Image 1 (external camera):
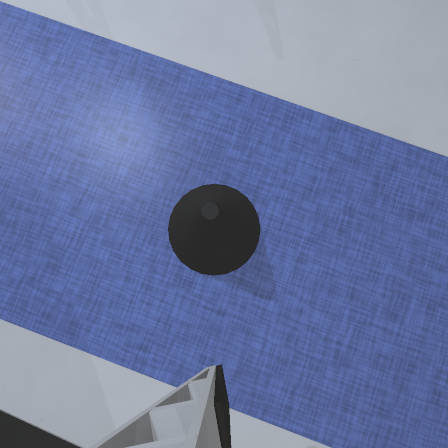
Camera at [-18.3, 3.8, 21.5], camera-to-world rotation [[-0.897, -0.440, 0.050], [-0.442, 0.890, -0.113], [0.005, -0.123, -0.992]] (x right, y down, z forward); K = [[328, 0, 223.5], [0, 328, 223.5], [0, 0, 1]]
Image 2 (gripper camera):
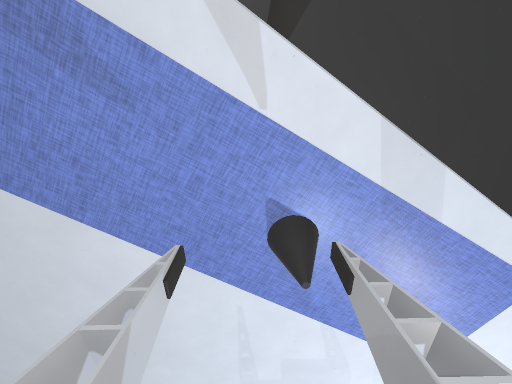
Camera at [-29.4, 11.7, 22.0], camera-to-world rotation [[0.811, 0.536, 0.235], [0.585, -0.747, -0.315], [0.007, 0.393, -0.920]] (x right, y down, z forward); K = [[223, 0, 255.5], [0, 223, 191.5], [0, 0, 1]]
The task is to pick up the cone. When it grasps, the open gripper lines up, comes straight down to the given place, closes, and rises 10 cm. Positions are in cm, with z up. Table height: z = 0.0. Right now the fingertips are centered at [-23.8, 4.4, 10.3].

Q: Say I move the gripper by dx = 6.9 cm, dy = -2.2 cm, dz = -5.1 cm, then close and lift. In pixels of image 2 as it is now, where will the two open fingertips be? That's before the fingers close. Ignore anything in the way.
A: [252, 267] and [350, 265]

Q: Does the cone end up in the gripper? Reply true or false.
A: true

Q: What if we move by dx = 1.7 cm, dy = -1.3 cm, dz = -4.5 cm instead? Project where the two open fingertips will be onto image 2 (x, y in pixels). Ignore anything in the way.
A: [210, 238] and [318, 235]

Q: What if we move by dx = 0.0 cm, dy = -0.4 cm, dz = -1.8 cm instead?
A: [188, 241] and [318, 238]

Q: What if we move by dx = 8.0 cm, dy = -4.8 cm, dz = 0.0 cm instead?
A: [244, 339] and [362, 337]

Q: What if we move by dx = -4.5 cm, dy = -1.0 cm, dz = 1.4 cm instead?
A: [97, 243] and [267, 239]

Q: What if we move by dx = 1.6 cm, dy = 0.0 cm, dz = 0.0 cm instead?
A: [206, 264] and [349, 261]

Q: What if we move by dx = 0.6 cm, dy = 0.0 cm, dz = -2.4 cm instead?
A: [200, 236] and [326, 233]

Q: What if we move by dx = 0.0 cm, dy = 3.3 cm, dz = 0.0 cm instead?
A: [211, 216] and [369, 212]

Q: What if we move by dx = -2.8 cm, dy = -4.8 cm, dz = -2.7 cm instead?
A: [134, 254] and [252, 251]
